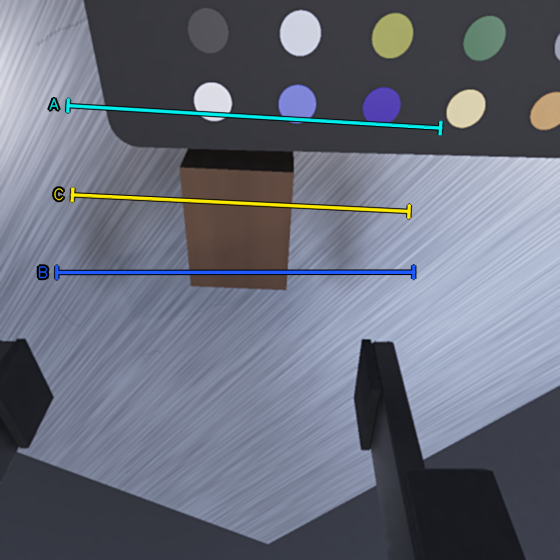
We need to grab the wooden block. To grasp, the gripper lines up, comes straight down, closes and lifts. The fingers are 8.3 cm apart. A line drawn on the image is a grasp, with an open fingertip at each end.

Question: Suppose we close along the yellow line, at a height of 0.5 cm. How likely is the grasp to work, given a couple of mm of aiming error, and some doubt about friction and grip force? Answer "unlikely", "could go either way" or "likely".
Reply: likely
